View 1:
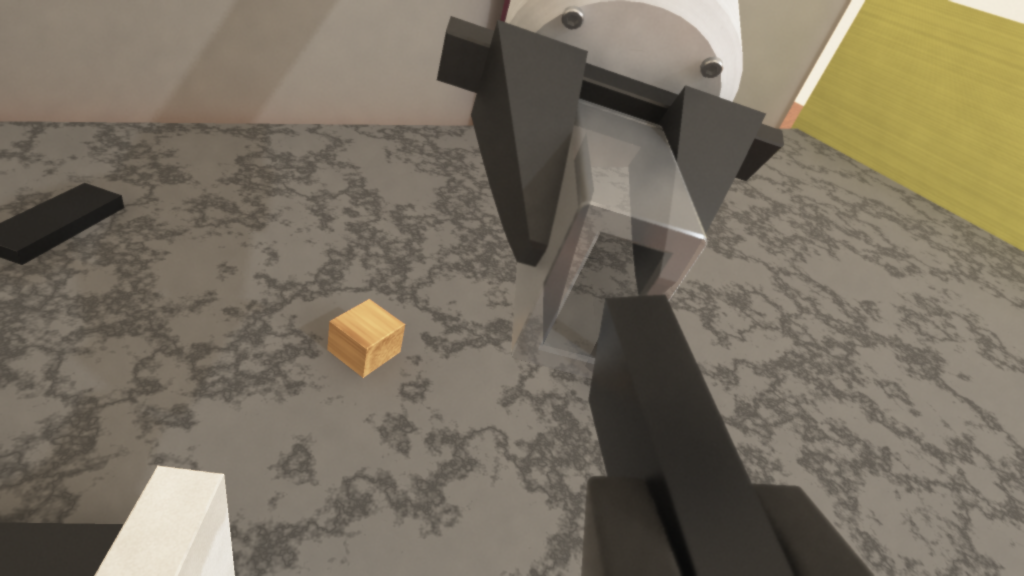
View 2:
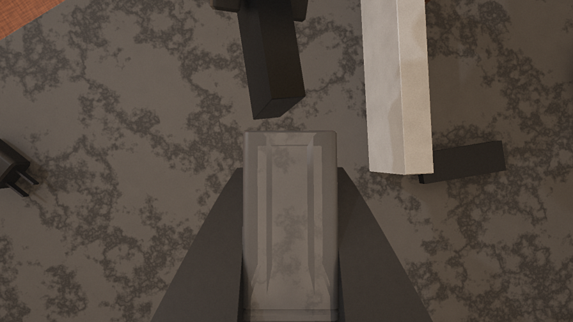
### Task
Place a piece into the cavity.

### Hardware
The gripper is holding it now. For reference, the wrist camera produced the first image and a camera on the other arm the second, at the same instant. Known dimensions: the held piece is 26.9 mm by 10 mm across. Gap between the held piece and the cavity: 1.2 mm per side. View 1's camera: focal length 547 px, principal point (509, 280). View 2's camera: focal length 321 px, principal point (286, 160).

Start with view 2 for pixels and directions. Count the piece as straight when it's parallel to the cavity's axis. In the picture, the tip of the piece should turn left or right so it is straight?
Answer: left
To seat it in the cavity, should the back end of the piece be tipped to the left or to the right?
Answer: right
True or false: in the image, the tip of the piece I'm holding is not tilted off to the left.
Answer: True
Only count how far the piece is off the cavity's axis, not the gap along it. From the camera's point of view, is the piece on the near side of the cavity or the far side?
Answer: The far side.
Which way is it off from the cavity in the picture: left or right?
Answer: Left
